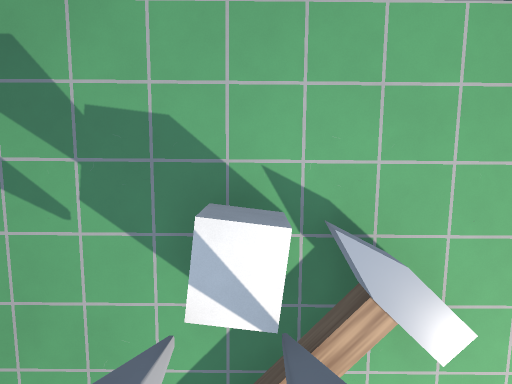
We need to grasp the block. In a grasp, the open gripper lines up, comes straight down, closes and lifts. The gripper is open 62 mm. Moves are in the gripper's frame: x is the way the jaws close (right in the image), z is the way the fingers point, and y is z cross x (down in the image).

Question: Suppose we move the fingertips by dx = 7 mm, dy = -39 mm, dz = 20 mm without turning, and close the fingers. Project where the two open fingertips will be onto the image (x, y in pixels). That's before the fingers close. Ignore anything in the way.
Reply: [190, 263] and [288, 261]

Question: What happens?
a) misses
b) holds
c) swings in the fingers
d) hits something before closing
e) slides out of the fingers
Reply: b

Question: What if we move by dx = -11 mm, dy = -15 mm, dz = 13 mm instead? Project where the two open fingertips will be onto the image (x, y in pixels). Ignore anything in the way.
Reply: [161, 304] and [262, 302]
